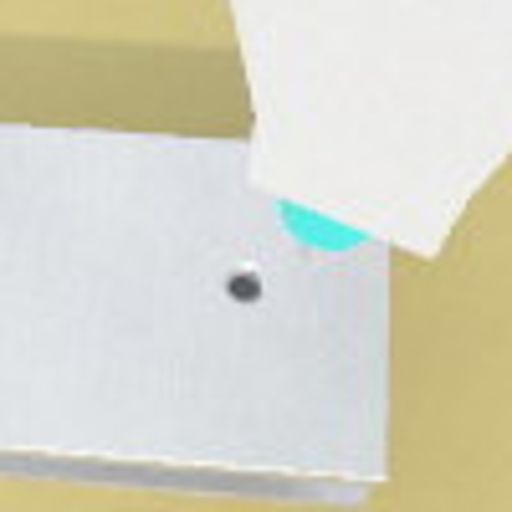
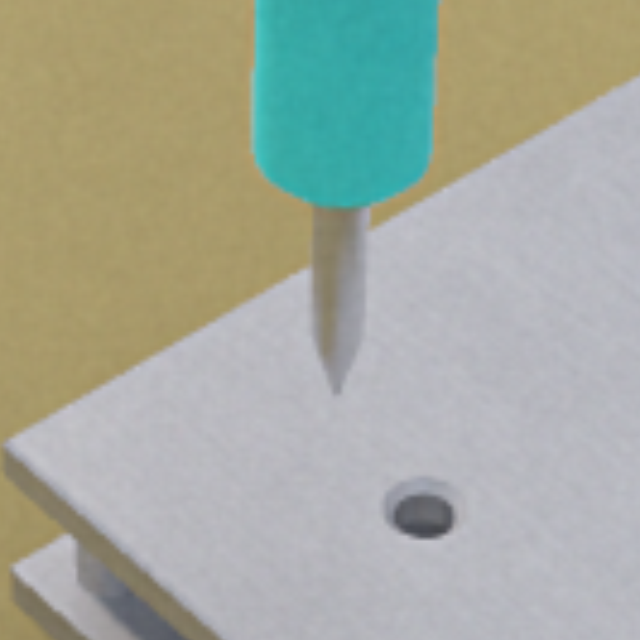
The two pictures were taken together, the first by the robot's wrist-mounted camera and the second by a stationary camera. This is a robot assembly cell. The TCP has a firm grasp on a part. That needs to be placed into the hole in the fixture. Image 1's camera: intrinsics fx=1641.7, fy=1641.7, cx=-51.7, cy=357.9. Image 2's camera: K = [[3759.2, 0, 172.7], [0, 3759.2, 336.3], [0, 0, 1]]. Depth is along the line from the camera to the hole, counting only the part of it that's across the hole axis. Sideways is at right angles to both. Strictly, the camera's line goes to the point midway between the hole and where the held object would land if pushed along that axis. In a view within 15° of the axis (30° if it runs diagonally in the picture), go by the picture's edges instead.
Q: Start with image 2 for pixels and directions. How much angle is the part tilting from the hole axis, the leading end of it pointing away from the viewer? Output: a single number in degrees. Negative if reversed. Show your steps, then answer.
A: Leading end at [335, 393]
30 mm back along its center line: [345, 60]
If it were straight, that would be at [340, 70]
The difference has a component of 10.6 px away from the viewer
At about 9.48 px/mm, that's 10.6 / 9.48 = 1.1 mm
Its back end leans asin(1.1 / 30) = 2° that way, so its leading end points toward the viewer
Answer: -2
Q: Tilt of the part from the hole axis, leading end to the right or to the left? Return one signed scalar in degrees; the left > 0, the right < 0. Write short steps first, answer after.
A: Leading end at [335, 393]
30 mm back along its center line: [345, 60]
If it were straight, that would be at [340, 70]
The difference has a component of 3.9 px to the right
At about 14.97 px/mm, that's 3.9 / 14.97 = 0.3 mm
Its back end leans asin(0.3 / 30) = 1° that way, so its leading end points to the left
Answer: 1
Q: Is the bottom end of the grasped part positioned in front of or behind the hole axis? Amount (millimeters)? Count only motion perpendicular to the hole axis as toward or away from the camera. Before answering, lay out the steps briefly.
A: Image 2: leading end at [335, 393], hole at [424, 507]
Image 1: leading end at [308, 268], hole at [245, 282]
Let g be the gap along the axis, d the offset away from image 2's camera, and s the offset to the right in image 2
s ≈ -6.8 mm
In image 2 it looks 8.0 mm out along the axis: 0.7 g + 0.72 d + 0.01 s = 8.0
In image 1 it looks 4.2 mm out along the axis: 0.37 g - 0.81 d + 0.45 s = 4.2
Solving: g = 14.1 mm, d = -2.5 mm
Answer: in front, 2.5 mm
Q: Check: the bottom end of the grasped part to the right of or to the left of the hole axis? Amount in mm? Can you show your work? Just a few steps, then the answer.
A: Leading end at [335, 393], hole at [424, 507]
Gap along the axis ≈ 14.2 mm
Pushed straight in, it lands at [333, 529]
Its miss has a component of 90.3 px to the left
Scale that way ≈ 13.36 px/mm
Offset = 90.3 / 13.36 = 6.8 mm
Answer: left, 6.8 mm
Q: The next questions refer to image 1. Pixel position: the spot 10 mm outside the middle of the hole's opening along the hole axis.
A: [254, 256]
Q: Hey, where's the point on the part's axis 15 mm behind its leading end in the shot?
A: [323, 225]
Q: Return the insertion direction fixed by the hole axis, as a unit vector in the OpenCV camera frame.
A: [0.06, 0.31, 0.95]
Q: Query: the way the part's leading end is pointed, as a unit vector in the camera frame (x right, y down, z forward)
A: [0.09, 0.29, 0.95]
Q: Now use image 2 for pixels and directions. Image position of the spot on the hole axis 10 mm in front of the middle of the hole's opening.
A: [428, 413]
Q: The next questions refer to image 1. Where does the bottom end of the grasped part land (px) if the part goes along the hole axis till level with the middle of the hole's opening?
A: [293, 305]
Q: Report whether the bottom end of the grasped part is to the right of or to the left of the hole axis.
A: right
